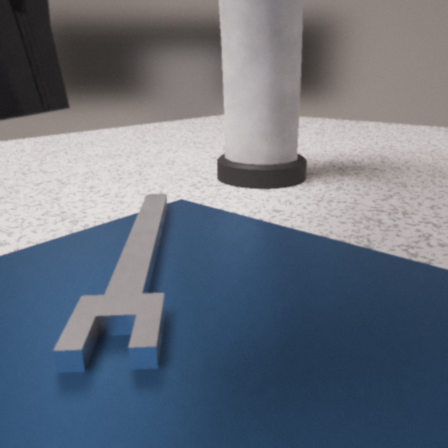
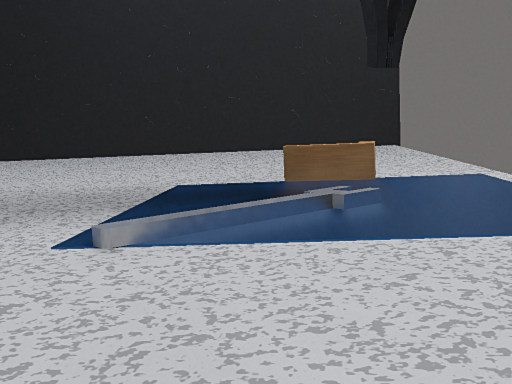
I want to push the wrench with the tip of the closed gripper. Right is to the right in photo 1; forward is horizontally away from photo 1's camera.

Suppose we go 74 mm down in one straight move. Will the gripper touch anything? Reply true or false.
false
